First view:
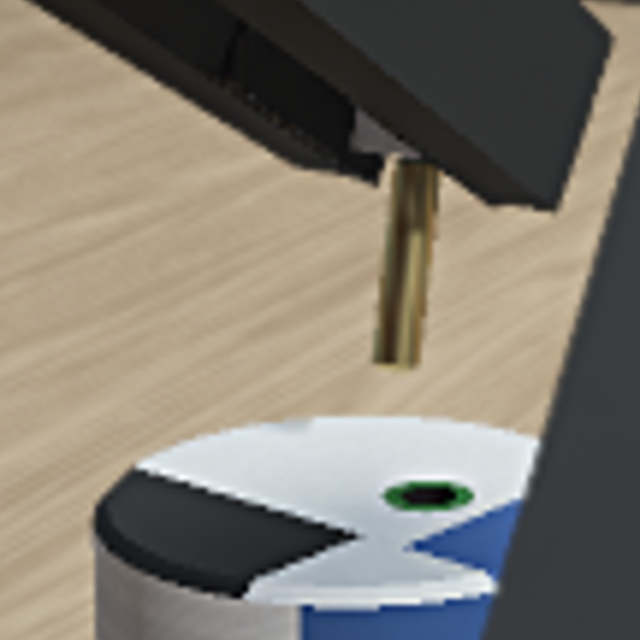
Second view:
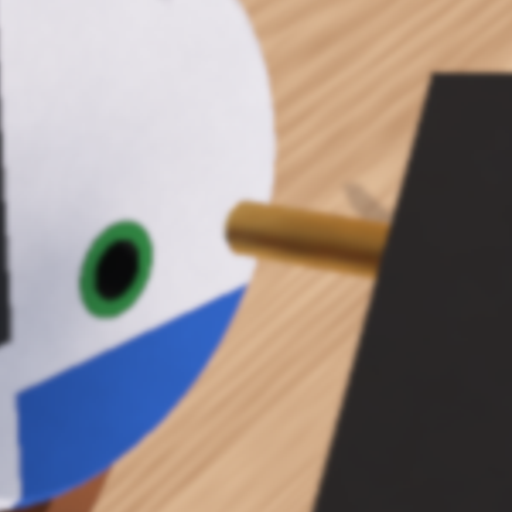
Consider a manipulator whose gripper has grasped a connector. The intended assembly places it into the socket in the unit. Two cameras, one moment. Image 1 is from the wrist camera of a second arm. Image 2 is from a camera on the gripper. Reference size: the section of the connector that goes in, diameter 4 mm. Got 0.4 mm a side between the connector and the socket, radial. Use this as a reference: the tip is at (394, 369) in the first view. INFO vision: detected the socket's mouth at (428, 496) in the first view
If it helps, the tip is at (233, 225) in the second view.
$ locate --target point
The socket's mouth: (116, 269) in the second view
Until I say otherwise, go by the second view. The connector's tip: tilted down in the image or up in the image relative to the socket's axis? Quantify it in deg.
9° down
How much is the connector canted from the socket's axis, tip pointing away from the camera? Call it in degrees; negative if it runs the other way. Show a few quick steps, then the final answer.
If it were straight, the connector would be seen about 52° from end-on
It's seen about 62° from end-on
Its tail end leans 62 - 52 = 10° farther from the camera, so its tip points closer to the camera
Final answer: -10
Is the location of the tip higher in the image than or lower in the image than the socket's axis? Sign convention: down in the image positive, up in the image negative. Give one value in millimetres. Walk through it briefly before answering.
Tip at (233, 225), socket at (116, 269)
Gap along the axis ≈ 9.4 mm
Pushed straight in, it lands at (135, 191)
Its miss has a component of 80.0 px up in the image
Scale that way ≈ 13.9 px/mm
Offset = 80.0 / 13.9 = 5.8 mm
Final answer: -5.8
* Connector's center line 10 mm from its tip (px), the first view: (408, 251)
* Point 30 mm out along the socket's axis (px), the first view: (430, 145)
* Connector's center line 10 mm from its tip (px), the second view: (361, 247)
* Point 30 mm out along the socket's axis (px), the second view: (447, 394)
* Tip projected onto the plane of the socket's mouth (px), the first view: (394, 475)
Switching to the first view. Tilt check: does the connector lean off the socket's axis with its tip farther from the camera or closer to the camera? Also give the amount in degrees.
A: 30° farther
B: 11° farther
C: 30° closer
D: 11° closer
D
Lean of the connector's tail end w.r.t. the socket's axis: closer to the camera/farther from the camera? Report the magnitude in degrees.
11° farther
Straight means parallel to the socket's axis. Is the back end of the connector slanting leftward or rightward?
It slants rightward.
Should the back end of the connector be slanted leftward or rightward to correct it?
It should be slanted leftward.
